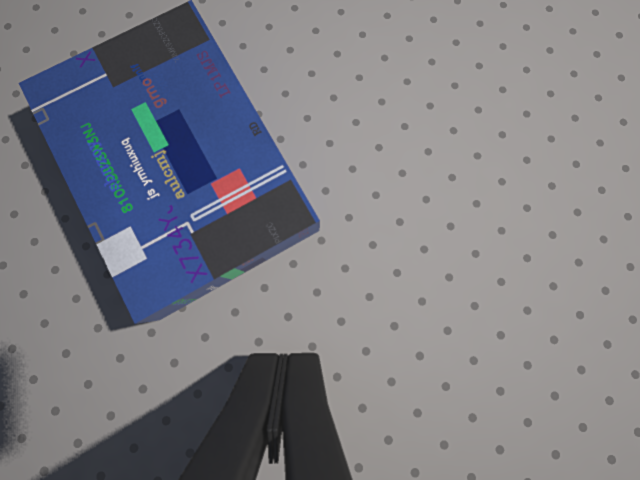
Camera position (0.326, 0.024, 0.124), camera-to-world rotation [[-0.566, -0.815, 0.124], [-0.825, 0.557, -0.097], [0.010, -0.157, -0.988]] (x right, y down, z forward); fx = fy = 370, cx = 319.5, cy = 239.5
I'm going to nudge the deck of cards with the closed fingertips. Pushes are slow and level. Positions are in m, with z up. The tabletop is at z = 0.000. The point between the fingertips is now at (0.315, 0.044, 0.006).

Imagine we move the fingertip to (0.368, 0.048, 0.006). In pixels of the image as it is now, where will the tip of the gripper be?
(183, 234)

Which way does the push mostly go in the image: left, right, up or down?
up

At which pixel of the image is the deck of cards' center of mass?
(175, 160)

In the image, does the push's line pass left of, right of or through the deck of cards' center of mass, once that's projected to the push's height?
Left of it

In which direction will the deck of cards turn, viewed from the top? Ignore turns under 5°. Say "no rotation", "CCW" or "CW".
CW
